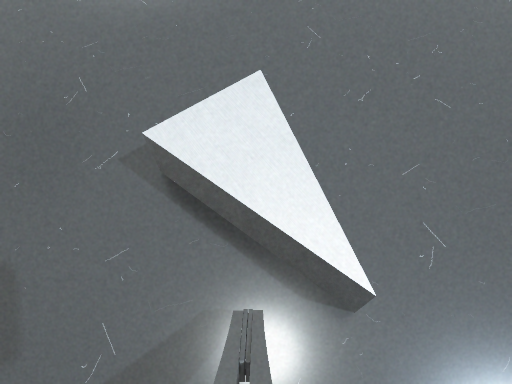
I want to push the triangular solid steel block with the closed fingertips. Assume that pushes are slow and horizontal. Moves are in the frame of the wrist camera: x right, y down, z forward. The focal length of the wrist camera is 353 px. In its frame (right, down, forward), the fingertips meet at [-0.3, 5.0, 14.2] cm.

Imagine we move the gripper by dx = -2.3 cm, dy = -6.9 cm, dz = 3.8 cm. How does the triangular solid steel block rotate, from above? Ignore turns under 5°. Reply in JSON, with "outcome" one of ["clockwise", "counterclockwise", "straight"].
{"outcome": "clockwise"}
